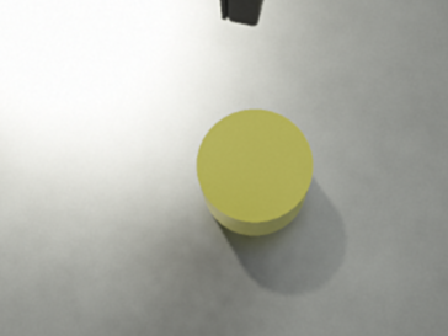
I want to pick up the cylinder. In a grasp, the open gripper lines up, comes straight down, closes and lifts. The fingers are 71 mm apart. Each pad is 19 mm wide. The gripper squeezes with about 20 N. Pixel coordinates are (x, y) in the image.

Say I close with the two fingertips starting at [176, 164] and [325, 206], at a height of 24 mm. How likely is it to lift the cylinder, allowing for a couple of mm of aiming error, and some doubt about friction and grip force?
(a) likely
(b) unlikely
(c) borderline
a
